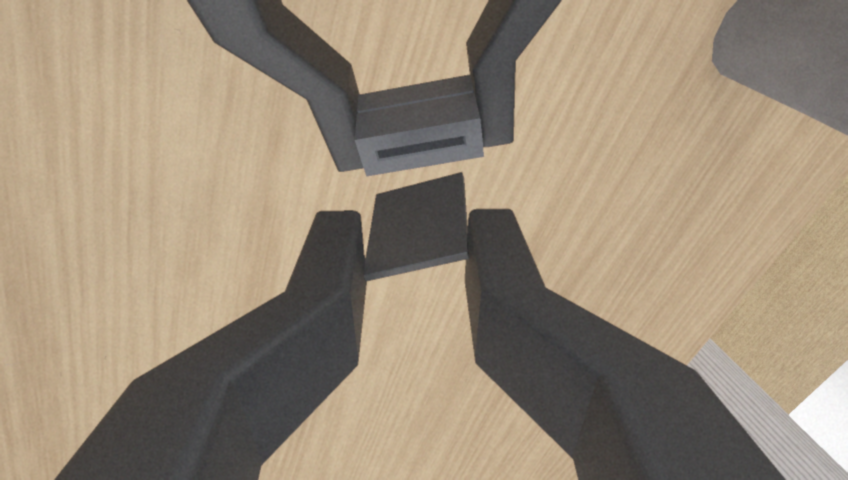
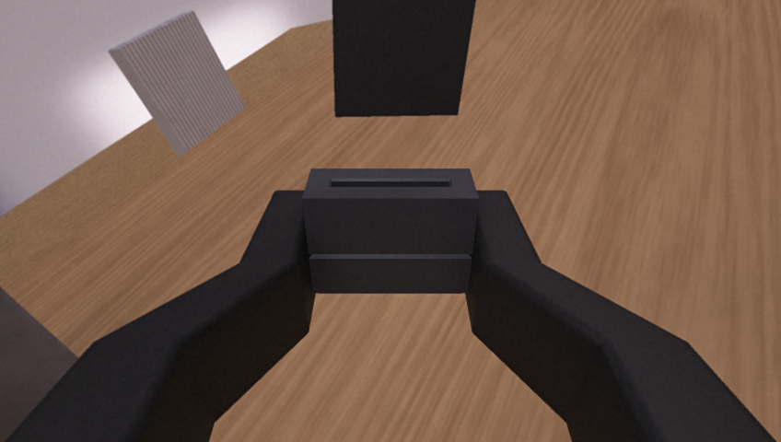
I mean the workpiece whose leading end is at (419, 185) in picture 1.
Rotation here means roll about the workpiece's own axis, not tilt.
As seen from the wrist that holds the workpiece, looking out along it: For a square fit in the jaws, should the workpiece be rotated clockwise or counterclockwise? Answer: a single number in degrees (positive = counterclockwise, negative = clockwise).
-18

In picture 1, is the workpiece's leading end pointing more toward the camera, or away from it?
Away

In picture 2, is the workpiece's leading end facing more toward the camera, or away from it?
Away

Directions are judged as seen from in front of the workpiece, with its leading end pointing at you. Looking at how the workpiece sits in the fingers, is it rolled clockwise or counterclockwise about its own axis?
Clockwise
